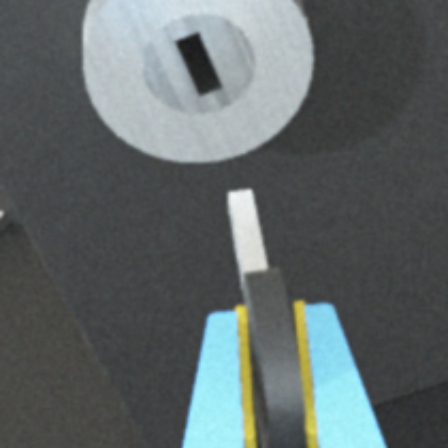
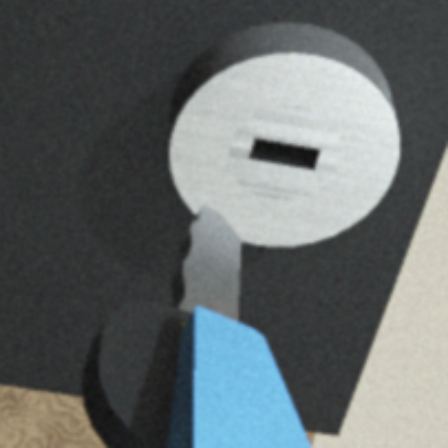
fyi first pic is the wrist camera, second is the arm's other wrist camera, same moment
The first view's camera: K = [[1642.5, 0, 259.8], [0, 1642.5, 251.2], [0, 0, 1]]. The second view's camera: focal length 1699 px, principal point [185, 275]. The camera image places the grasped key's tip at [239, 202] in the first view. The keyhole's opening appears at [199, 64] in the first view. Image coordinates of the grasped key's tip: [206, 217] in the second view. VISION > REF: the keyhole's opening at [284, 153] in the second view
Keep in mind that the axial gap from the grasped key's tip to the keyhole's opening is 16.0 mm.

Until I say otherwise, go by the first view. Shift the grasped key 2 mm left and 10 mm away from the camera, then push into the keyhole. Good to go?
Not yet. That move goes the wrong way. Swing the grasped key's tail end 4° towards the camera, pivoting on its tip. Roll it 16° counterclockwise, as seen from its tail end. Shift the grasped key 2 mm left and 10 mm towards the camera. Then push it straight in.
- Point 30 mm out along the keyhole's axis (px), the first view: [216, 199]
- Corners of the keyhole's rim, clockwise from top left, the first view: [174, 40], [198, 31], [223, 87], [199, 96]
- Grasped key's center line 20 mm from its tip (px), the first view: [261, 313]
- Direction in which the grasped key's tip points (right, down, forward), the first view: [-0.13, -0.62, 0.78]
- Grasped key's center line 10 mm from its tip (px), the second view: [202, 270]
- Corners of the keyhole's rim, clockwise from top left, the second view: [254, 137], [321, 149], [314, 170], [248, 158]
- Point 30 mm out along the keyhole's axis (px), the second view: [304, 309]
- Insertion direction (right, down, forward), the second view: [-0.02, -0.61, 0.79]
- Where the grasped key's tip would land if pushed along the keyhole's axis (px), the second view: [202, 139]
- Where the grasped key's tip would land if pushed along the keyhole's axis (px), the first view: [228, 132]
